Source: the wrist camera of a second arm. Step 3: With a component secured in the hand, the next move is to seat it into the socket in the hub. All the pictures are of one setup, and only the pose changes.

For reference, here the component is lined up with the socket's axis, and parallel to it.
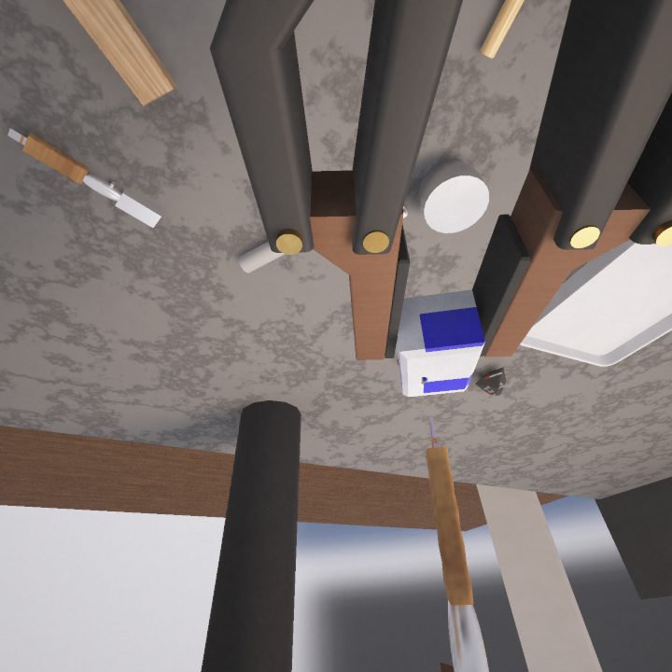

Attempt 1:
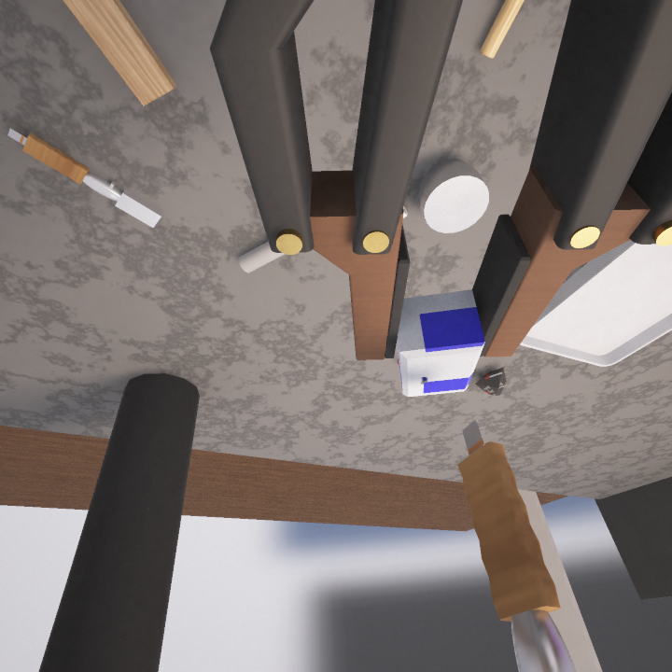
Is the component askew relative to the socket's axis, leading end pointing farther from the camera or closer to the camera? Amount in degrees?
Farther, 19°
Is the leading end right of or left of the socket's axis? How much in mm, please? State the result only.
Right, 9.5 mm
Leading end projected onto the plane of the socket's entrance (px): (460, 376)

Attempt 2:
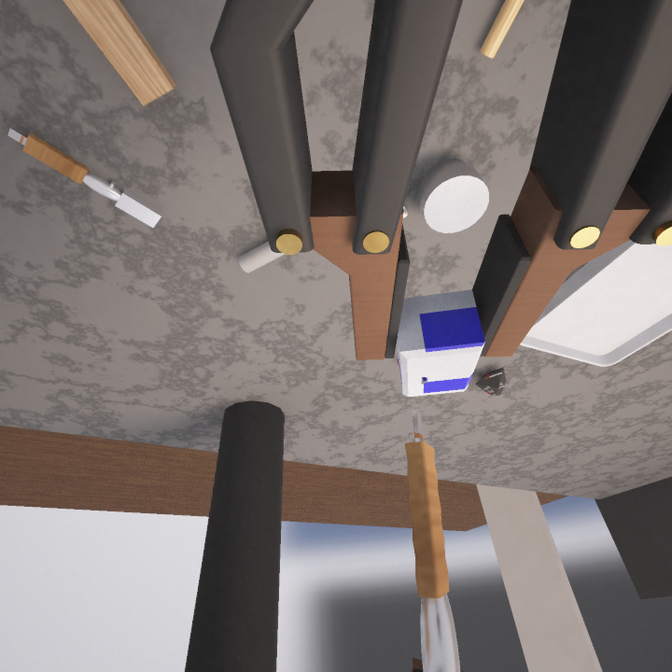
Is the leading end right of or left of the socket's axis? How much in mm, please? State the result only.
Left, 3.3 mm
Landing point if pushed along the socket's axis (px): (412, 381)

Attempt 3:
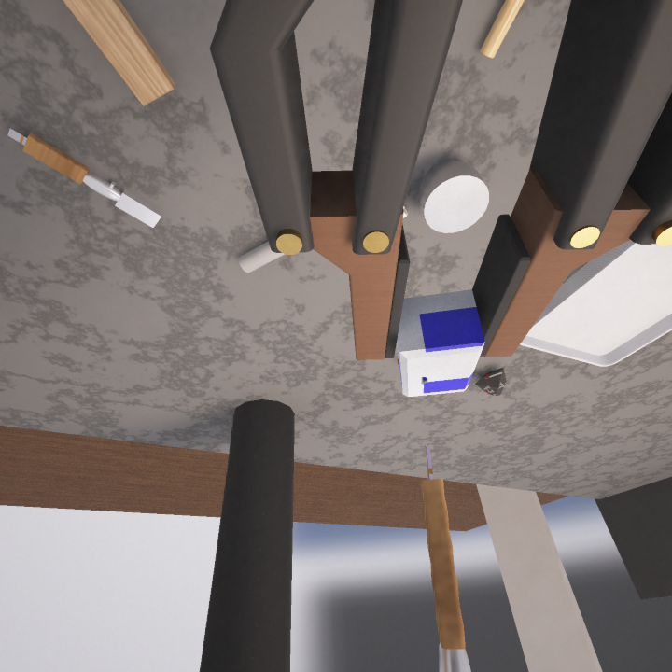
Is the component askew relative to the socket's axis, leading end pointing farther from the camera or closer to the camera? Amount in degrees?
Farther, 2°
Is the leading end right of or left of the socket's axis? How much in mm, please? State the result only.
Left, 2.0 mm
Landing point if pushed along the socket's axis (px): (417, 382)

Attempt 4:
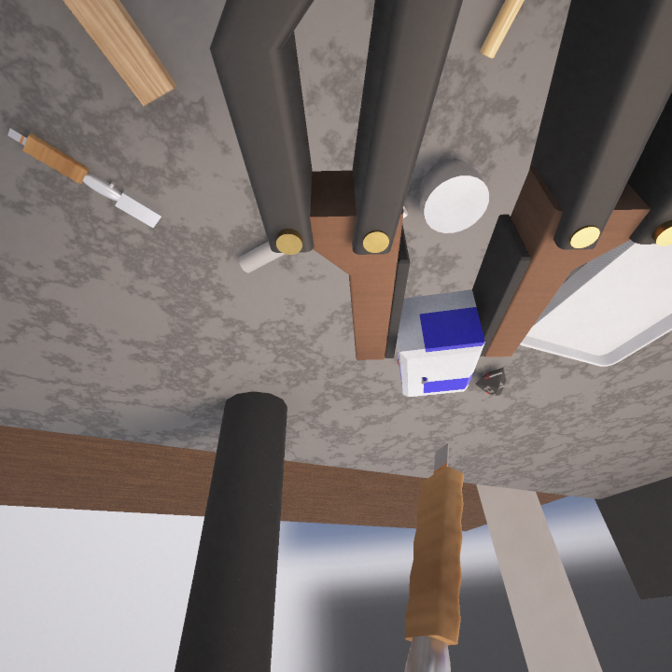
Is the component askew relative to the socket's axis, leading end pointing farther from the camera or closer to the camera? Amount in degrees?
Farther, 24°
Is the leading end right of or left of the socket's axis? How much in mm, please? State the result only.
Right, 1.9 mm
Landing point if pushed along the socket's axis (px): (431, 380)

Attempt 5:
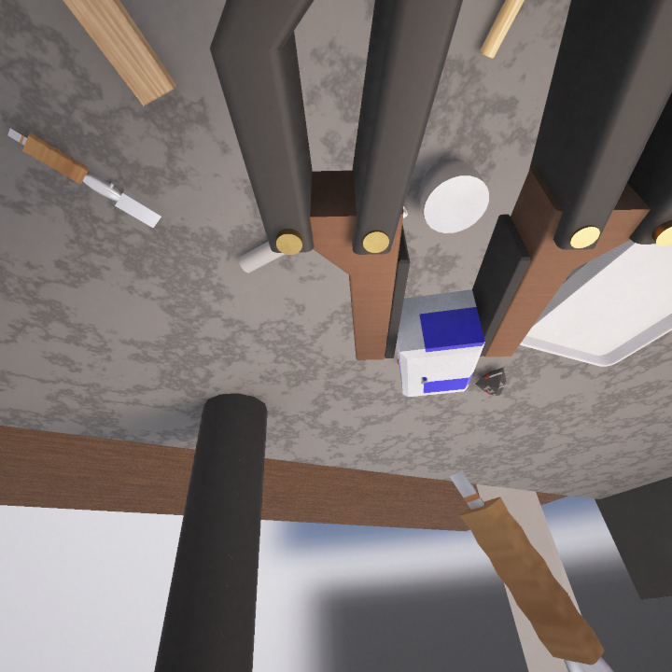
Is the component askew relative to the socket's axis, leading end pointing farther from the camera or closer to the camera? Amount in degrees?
Closer, 11°
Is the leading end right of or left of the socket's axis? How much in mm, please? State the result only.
Right, 4.0 mm
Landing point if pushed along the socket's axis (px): (439, 375)

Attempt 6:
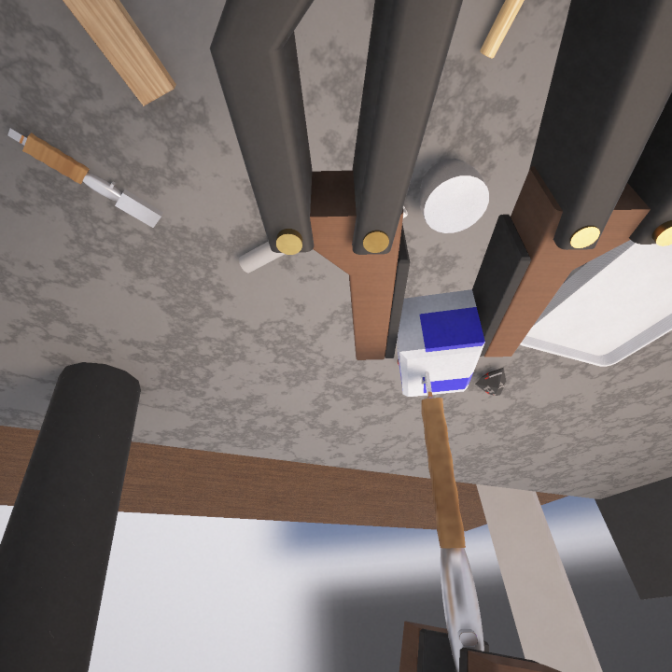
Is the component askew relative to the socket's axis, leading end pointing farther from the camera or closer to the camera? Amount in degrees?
Farther, 2°
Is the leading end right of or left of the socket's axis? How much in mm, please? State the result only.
Right, 0.9 mm
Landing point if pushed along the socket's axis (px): (426, 373)

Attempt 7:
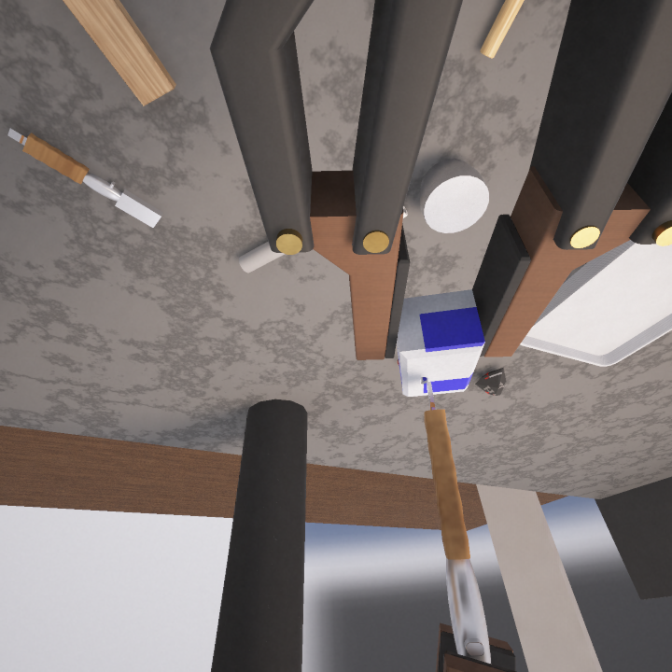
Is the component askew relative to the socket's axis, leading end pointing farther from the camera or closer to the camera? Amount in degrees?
0°
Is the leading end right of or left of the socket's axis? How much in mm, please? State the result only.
Right, 1.0 mm
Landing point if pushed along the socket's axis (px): (427, 376)
